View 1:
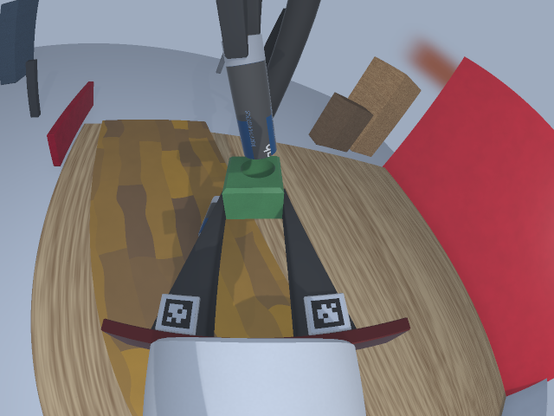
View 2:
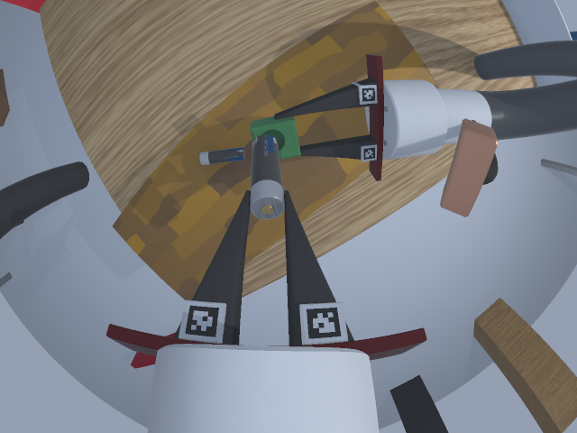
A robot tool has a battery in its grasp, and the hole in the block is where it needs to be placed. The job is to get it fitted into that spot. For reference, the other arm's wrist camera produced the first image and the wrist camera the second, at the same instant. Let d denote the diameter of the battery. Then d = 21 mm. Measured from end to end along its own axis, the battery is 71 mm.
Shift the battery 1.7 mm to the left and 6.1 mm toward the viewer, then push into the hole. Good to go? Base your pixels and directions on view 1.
Not yet. Swing the battery's rear end 8.2° to the right, pivoting on its tip. Then make that move, and guide it straight in.
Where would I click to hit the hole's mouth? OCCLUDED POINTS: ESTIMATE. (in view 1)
(257, 167)
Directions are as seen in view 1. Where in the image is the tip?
(260, 151)
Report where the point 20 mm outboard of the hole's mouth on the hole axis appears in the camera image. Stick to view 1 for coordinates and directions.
(257, 139)
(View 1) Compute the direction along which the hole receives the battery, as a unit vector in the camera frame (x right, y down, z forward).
[-0.03, 0.73, 0.68]
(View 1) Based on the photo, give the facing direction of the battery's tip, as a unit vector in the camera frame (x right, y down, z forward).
[0.11, 0.73, 0.67]
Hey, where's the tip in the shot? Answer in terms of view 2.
(265, 145)
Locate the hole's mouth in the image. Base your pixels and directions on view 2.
(272, 141)
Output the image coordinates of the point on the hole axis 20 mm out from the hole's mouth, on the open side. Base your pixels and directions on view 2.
(273, 151)
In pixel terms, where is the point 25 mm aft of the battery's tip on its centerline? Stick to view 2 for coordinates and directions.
(265, 163)
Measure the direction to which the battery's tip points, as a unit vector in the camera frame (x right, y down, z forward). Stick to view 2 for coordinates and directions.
[-0.08, -0.75, 0.65]
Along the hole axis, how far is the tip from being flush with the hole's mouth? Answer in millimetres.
8.6 mm
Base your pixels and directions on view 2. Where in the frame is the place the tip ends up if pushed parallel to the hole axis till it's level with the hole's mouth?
(265, 141)
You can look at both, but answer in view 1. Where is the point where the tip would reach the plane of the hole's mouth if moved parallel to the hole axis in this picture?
(260, 162)
